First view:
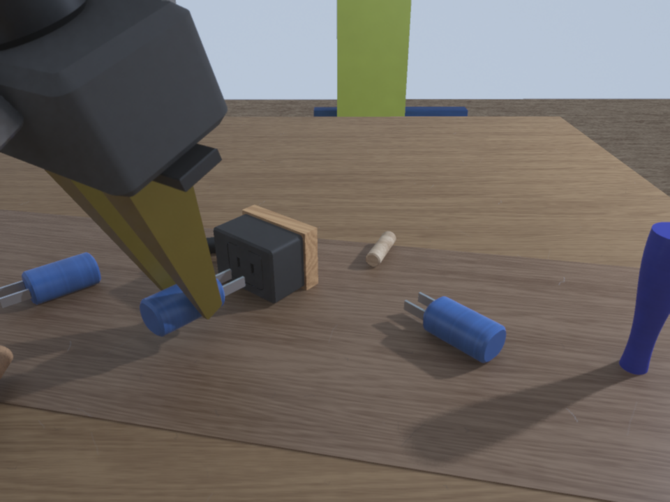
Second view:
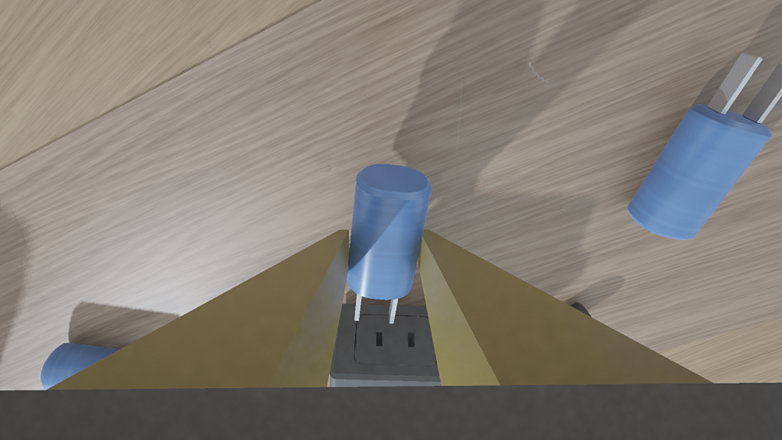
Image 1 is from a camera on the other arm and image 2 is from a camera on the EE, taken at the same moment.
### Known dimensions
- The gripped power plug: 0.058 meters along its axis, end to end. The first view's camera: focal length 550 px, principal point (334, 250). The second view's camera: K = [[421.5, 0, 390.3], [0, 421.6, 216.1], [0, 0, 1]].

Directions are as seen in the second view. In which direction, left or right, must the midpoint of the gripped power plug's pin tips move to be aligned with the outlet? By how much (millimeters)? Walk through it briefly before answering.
Leading end at (374, 316), outlet at (395, 338)
Gap along the axis ≈ 13.8 mm
Pushed straight in, it lands at (372, 341)
Its miss has a component of 22.4 px left
Scale that way ≈ 2.56 px/mm
Offset = 22.4 / 2.56 = 8.8 mm
=> Right, 8.8 mm
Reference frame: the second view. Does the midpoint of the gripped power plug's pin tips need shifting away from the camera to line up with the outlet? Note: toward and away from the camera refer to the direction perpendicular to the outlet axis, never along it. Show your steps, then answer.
The second view: leading end at (374, 316), outlet at (395, 338)
The first view: leading end at (237, 277), outlet at (245, 266)
Let g be the gap along the axis, d the offset away from the second view's camera, and s the offset to the right in the second view
s ≈ -8.7 mm
In the second view it looks 7.0 mm out along the axis: 0.66 g + 0.75 d + 0.03 s = 7.0
In the first view it looks 3.8 mm across the axis (down is positive): 0.76 d - 0.65 s = 3.8
Solving: g = 13.8 mm, d = -2.4 mm
=> Yes
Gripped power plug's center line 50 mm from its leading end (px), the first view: (163, 312)
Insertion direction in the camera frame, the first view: [0.64, -0.37, 0.68]
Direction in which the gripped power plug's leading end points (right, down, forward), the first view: [0.68, -0.35, 0.64]
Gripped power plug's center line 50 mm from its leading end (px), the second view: (391, 200)
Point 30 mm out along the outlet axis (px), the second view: (401, 280)
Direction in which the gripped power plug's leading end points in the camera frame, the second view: [-0.13, 0.84, 0.53]
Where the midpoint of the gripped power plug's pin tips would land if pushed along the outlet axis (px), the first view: (254, 268)
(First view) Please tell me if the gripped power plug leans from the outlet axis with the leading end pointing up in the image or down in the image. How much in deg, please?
Down, 2 degrees
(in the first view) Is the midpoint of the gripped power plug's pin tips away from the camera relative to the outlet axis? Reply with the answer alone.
No
